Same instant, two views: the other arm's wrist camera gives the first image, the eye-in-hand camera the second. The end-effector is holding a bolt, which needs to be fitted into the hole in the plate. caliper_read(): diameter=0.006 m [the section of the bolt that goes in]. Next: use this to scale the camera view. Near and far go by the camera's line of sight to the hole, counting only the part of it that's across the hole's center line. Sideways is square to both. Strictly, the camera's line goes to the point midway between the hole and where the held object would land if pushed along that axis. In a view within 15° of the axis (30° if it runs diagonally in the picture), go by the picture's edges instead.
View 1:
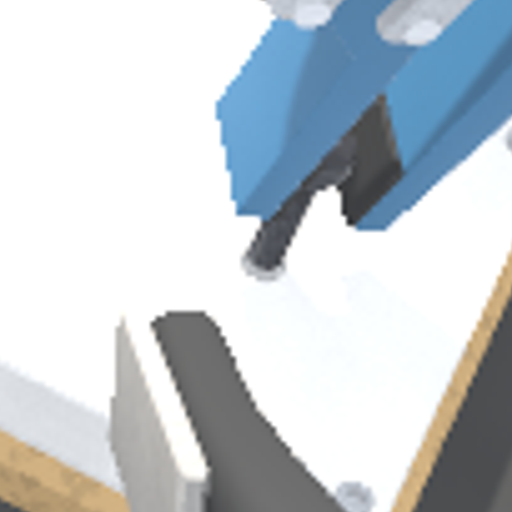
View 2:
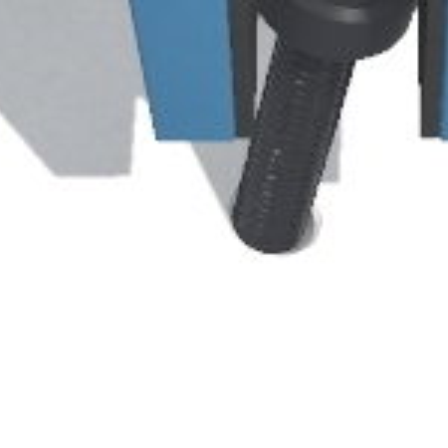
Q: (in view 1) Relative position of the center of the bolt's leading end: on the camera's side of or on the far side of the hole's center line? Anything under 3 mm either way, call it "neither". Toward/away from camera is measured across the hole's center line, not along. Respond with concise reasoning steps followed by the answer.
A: View 1: tip at [264, 256], hole at [261, 262]
View 2: tip at [267, 225], hole at [275, 215]
Let g be the gap along the axis, d the offset away from view 1's camera, and s the offset to the right in view 1
s ≈ -0.1 mm
In view 1 it looks 1.1 mm out along the axis: 0.62 g + 0.79 d = 1.1
In view 2 it looks -0.9 mm out along the axis: 0.63 g - 0.74 d + 0.25 s = -0.9
Solving: g = 0.1 mm, d = 1.3 mm
Answer: neither
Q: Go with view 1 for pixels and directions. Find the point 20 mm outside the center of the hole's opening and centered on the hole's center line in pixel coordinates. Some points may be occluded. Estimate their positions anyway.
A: [297, 187]
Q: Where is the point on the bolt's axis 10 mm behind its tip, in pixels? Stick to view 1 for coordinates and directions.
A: [282, 219]
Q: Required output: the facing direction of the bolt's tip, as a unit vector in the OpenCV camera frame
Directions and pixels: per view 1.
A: [-0.07, 0.52, 0.85]
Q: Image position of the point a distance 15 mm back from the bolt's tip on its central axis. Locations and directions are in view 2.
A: [303, 96]
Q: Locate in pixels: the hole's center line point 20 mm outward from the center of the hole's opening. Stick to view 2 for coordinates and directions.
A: [325, 37]
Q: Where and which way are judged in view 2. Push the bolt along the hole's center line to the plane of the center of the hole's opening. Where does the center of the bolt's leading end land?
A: [267, 226]
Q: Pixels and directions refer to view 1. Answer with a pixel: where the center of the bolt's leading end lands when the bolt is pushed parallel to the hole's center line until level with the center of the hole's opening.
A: [264, 256]
